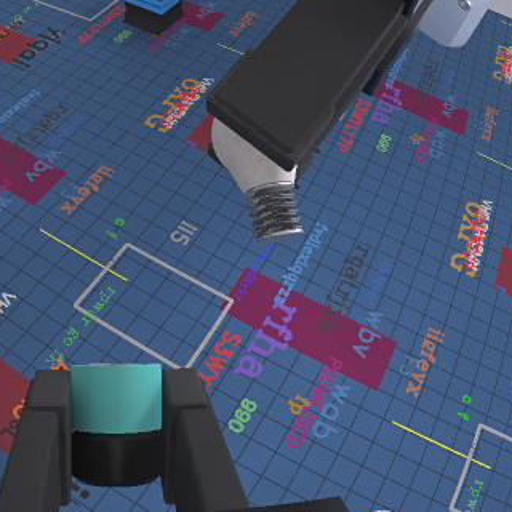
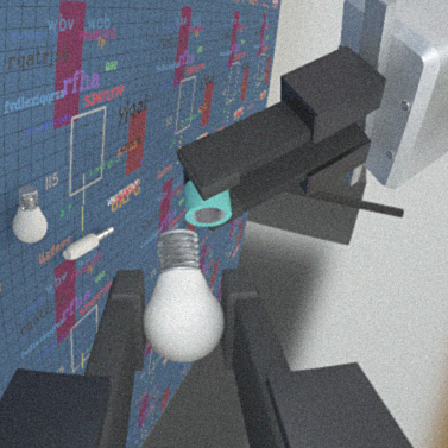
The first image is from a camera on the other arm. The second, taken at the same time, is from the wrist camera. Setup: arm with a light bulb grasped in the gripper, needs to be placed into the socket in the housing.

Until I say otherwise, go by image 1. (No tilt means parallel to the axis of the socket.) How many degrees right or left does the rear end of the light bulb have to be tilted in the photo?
7° right.

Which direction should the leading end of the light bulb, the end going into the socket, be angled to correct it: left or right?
left

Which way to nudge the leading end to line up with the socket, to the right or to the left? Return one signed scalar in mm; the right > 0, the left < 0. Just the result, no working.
-35.8

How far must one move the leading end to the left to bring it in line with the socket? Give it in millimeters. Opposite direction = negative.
35.8

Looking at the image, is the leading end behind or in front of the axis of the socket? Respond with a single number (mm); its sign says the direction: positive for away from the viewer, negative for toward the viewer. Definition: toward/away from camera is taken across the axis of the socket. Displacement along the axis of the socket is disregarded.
13.1

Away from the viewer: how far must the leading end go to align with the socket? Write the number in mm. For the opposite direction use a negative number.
-13.1
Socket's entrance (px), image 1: (116, 364)
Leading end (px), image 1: (279, 239)
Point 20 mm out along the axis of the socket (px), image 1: (115, 268)
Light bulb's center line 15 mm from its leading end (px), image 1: (266, 176)
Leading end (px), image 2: (177, 236)
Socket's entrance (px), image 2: (208, 215)
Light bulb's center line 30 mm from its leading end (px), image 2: (184, 337)
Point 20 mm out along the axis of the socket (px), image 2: (212, 262)
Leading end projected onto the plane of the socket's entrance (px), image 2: (174, 162)
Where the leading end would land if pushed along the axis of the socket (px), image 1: (286, 356)

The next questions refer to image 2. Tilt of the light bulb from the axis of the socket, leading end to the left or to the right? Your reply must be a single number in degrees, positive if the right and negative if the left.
-1

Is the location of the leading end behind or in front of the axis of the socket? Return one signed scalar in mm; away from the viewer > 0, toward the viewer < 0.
-36.5

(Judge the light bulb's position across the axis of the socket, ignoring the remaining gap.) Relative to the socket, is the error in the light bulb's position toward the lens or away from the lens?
Toward the lens
